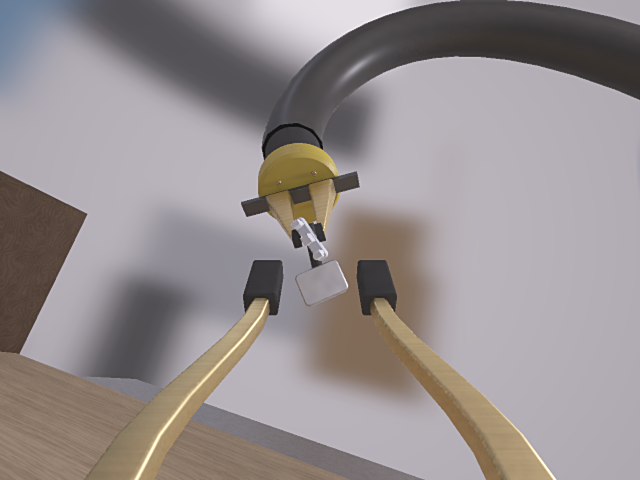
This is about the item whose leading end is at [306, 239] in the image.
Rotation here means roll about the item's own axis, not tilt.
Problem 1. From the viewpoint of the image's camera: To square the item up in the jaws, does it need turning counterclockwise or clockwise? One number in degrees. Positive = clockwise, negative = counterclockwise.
21
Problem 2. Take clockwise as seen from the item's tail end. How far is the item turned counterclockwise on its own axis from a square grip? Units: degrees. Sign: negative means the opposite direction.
-21
